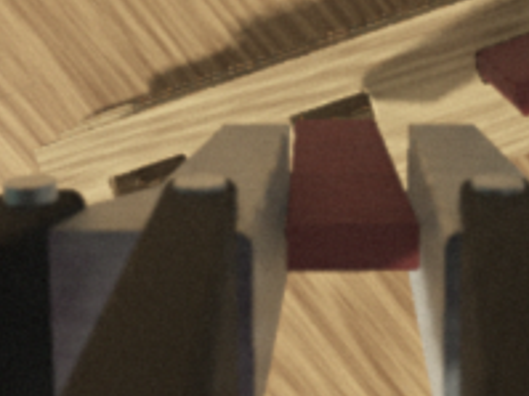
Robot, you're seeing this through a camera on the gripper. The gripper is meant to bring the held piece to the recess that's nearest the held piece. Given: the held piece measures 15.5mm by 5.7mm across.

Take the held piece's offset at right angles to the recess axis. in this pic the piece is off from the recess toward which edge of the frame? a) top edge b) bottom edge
b
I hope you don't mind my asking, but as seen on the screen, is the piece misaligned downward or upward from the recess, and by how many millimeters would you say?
Downward, 1.2 mm
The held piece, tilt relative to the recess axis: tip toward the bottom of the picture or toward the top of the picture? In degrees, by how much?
1 deg down
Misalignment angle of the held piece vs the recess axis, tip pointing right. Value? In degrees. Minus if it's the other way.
-3
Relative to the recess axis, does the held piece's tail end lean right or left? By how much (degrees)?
3 deg right
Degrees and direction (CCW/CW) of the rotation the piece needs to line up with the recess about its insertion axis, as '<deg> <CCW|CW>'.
19 CCW
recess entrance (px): [333, 118]
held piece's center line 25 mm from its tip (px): [340, 164]
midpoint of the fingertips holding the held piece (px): [348, 194]
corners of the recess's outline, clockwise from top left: [289, 116], [367, 89], [377, 120], [300, 146]
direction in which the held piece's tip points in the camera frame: [-0.05, -0.10, 0.99]
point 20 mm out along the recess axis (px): [331, 140]
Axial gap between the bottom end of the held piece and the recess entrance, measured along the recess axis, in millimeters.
Can't tell exactly from nearly end-on: probably 0 to 15 mm. A side view would help.
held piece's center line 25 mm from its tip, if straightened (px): [333, 166]
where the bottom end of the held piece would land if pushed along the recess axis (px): [336, 124]
